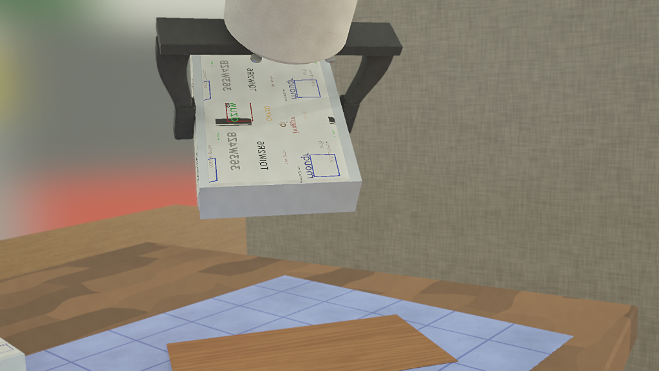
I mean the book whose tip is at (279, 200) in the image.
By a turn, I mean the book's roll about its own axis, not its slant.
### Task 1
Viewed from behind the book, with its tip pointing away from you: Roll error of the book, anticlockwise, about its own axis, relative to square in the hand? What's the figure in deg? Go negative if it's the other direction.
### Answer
-5
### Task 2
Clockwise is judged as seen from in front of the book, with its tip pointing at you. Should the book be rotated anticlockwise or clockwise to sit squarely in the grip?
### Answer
Clockwise
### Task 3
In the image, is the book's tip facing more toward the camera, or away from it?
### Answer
Toward
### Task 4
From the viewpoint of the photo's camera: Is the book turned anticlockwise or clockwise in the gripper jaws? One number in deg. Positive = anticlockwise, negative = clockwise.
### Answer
5
